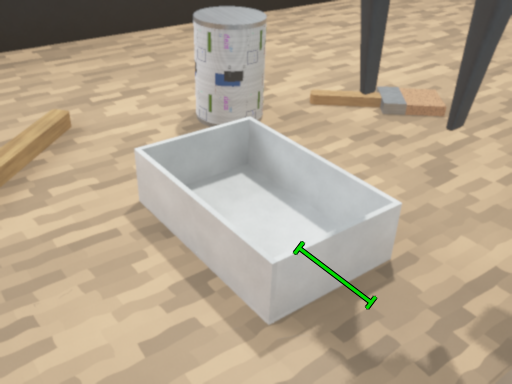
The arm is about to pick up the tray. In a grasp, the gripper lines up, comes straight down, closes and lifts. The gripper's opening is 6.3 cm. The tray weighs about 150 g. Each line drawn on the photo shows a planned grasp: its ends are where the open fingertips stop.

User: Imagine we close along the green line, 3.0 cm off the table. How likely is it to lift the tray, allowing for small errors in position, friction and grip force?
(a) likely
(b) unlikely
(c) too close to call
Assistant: a
